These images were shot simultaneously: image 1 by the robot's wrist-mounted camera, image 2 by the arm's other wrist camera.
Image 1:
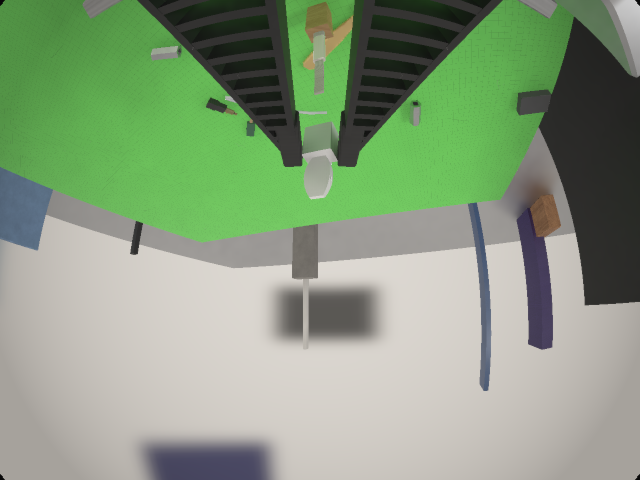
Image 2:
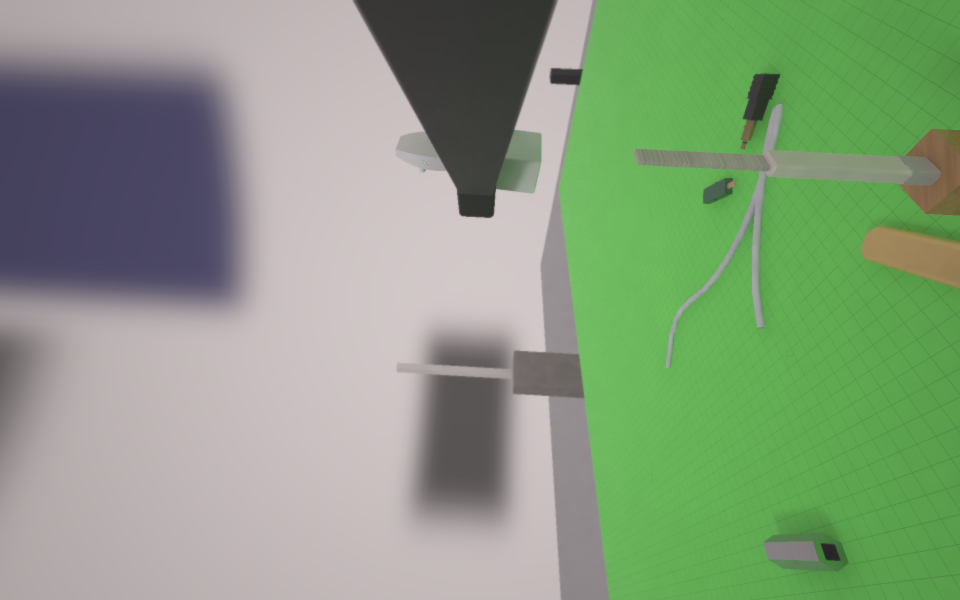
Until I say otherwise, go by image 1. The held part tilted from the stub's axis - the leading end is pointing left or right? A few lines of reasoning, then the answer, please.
Leading end at [321, 130]
30 mm back along its center line: [318, 179]
If it were straight, that would be at [322, 181]
The difference has a component of 3.9 px left
At about 2.25 px/mm, that's 3.9 / 2.25 = 1.7 mm
Its tail end leans asin(1.7 / 30) = 3° that way, so its leading end points right
So: Right
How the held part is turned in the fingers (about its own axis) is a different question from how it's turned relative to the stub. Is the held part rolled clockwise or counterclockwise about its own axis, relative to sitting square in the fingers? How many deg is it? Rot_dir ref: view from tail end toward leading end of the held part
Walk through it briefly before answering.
Across its leading end, its midline runs from [308, 133] to [335, 127]
Square in the fingers, that would run from [307, 130] to [336, 131]
So it's rolled about 22° counterclockwise
So: Counterclockwise, 22°
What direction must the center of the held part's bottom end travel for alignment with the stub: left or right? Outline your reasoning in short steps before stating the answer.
Leading end at [321, 130], stub at [319, 93]
Gap along the axis ≈ 26.0 mm
Pushed straight on, it lands at [321, 97]
Its miss has a component of 2.5 px right
Scale that way ≈ 1.79 px/mm
Offset = 2.5 / 1.79 = 1.4 mm
So: Left
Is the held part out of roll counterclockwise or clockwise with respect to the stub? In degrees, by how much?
Counterclockwise, 1°
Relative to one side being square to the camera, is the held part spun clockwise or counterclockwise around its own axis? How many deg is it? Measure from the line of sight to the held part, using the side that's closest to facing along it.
Counterclockwise, 24°
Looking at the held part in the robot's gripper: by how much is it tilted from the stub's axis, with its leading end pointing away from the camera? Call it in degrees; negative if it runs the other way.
2
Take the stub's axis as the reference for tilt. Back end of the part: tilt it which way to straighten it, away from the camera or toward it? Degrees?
Away from the camera, 2°
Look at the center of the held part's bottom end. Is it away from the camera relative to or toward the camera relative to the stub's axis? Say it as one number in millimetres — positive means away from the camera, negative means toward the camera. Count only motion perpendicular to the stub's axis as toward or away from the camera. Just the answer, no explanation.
3.2
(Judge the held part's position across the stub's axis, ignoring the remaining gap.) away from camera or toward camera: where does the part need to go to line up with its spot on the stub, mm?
toward camera, 3.2 mm
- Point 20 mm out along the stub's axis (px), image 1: [319, 117]
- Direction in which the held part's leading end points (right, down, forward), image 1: [0.06, -0.95, 0.30]
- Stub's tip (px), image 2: [636, 156]
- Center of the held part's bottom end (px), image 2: [537, 163]
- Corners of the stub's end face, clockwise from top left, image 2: [635, 148], [638, 160], [637, 164], [633, 152]
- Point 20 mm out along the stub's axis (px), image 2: [561, 152]
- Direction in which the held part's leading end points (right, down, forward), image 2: [0.99, 0.12, 0.01]
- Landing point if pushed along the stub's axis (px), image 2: [632, 168]
